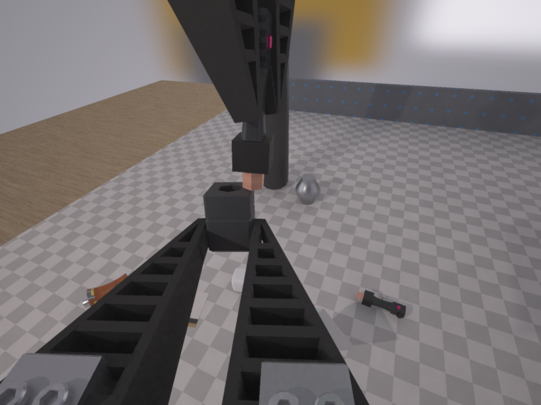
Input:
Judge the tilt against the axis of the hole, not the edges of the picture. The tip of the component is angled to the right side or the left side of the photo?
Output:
It is angled to the left side.
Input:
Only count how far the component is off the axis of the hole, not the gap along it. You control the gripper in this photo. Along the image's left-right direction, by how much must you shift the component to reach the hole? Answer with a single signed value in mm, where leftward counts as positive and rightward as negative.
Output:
+9.1 mm
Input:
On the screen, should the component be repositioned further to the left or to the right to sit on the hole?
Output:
It should be repositioned further to the left.
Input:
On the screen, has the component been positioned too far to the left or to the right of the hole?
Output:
It has been positioned too far to the right.
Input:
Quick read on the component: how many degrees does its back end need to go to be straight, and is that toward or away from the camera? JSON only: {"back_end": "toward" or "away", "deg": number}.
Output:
{"back_end": "away", "deg": 8.2}
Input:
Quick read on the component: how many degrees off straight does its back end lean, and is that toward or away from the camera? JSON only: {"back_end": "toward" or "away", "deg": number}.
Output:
{"back_end": "toward", "deg": 8.2}
